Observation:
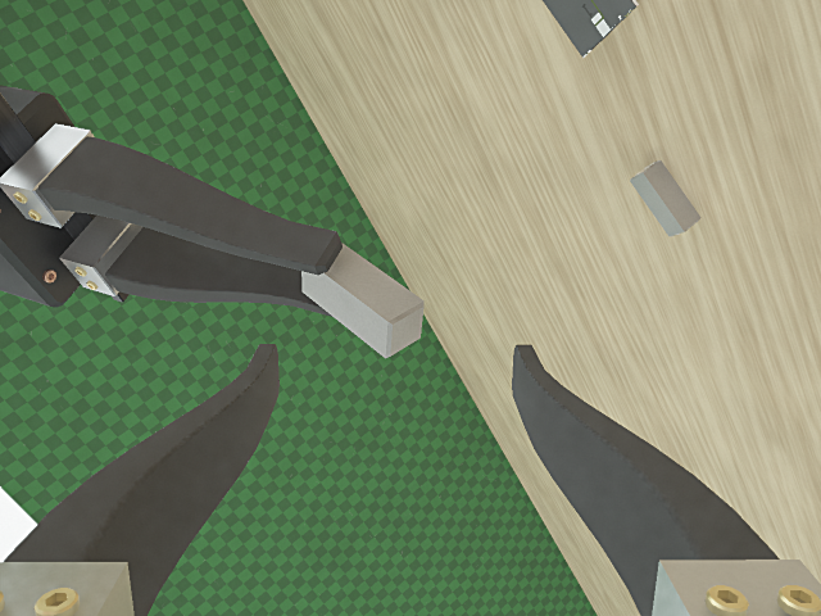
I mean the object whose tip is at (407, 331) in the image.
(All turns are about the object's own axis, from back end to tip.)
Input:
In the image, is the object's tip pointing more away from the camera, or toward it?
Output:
toward
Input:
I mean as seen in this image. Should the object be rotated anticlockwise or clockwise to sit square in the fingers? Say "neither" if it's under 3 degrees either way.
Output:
anticlockwise
